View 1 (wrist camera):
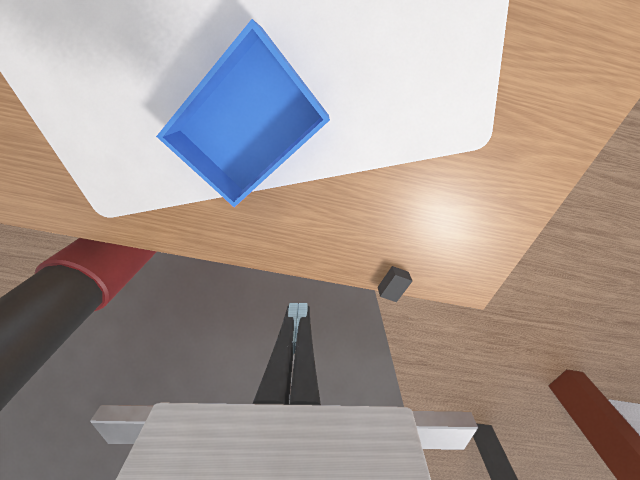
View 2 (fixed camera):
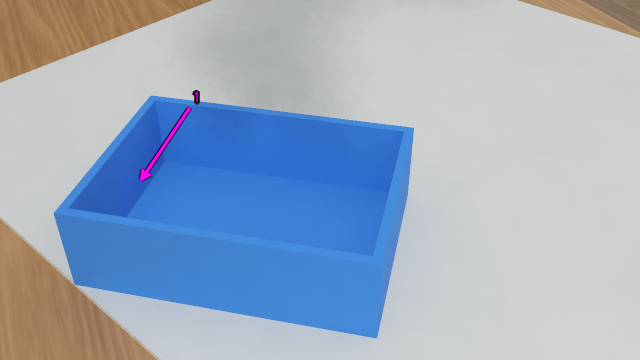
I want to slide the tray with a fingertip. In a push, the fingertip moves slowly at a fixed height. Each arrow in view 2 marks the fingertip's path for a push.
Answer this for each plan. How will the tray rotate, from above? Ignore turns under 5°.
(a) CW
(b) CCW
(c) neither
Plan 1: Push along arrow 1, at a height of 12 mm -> b
